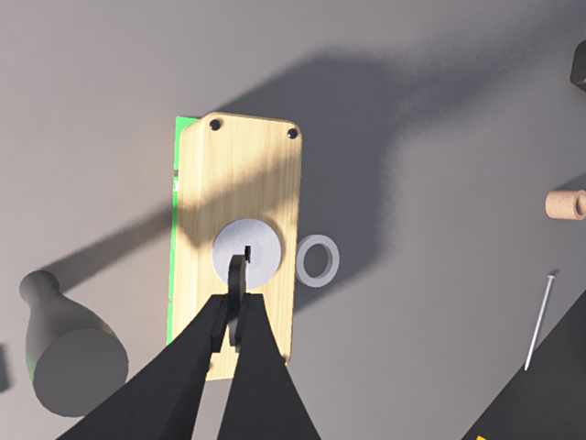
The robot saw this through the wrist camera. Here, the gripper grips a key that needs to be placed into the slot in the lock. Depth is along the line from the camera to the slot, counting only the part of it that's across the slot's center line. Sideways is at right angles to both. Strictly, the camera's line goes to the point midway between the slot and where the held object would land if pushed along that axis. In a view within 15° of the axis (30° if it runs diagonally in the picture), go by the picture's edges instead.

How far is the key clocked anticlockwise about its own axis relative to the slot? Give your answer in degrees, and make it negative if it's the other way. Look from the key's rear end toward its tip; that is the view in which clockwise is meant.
5
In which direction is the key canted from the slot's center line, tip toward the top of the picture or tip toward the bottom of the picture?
Up
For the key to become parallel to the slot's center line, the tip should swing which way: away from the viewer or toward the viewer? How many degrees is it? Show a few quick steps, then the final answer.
Tip at [245, 267]
30 mm back along its center line: [238, 294]
If it were straight, that would be at [276, 282]
The difference has a component of 26.4 px toward the viewer
At about 2.99 px/mm, that's 26.4 / 2.99 = 8.8 mm
Its rear end leans asin(8.8 / 30) = 17° that way, so its tip points away from the viewer
Final answer: Toward, 17°
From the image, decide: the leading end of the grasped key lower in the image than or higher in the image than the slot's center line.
Lower
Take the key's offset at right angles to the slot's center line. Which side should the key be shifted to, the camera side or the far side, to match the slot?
The far side, 4.5 mm.
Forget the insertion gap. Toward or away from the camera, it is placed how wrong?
Too much toward the camera
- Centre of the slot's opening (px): [247, 254]
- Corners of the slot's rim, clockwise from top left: [244, 245], [251, 245], [250, 263], [243, 263]
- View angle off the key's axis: 16°
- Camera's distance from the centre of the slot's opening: 19.9 cm
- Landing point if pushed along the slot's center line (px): [232, 261]
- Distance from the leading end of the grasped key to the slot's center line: 6.7 mm
